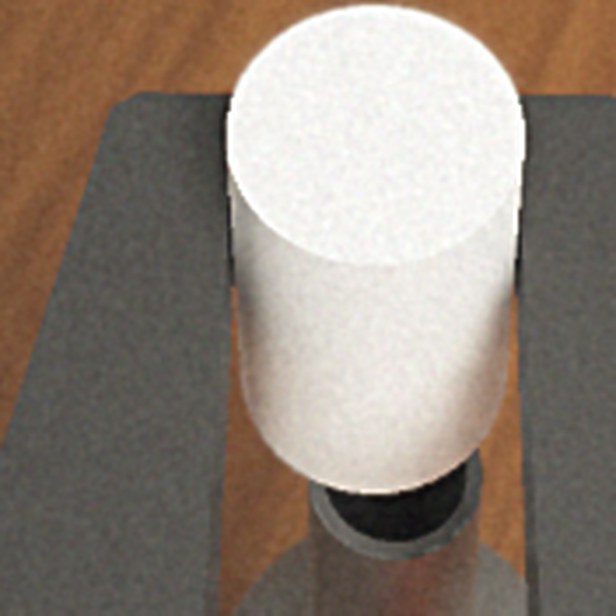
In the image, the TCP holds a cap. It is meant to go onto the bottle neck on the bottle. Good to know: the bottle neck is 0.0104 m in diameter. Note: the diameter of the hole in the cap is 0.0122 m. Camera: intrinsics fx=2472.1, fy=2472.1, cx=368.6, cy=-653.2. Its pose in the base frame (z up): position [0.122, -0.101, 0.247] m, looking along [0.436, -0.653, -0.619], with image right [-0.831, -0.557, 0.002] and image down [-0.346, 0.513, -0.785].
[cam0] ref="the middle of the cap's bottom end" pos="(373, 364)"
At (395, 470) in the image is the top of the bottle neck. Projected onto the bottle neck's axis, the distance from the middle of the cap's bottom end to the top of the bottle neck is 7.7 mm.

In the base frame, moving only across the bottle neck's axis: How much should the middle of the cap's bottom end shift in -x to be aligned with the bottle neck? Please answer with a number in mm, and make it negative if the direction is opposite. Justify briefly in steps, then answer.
Move right ≈ 1.3 mm, along [-0.84, -0.54, 0.00]
Move away from the camera ≈ -2.3 mm, along [0.54, -0.84, 0.00]
x: 1.3 × -0.84 + -2.3 × 0.54 = -2.3 mm
Final answer: 2.3

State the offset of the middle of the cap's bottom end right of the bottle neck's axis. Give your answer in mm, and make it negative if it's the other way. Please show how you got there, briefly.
Lower end at (373, 364), bottle neck at (395, 470)
Gap along the axis ≈ 7.7 mm
Pushed straight on, it lands at (373, 432)
Its miss has a component of 22.0 px left
Scale that way ≈ 16.76 px/mm
Offset = 22.0 / 16.76 = 1.3 mm
Final answer: -1.3

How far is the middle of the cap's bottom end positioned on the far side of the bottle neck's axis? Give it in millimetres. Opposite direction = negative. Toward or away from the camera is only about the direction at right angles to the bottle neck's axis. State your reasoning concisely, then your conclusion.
Lower end at (373, 364), bottle neck at (395, 470)
Gap along the axis ≈ 7.7 mm
Pushed straight on, it lands at (373, 432)
Its miss has a component of 37.7 px away from the camera
Scale that way ≈ 16.25 px/mm
Offset = 37.7 / 16.25 = 2.3 mm
Final answer: 2.3

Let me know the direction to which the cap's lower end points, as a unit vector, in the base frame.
[0.00, 0.00, -1.00]

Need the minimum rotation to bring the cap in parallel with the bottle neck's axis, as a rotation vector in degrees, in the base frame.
[0, 0, 0]

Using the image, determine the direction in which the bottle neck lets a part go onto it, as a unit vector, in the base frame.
[0.00, 0.00, -1.00]
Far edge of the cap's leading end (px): (375, 244)
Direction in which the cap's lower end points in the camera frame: [0.00, 0.79, 0.62]
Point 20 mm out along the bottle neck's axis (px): (398, 284)
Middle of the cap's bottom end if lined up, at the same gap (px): (396, 403)
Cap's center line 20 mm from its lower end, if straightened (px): (375, 165)
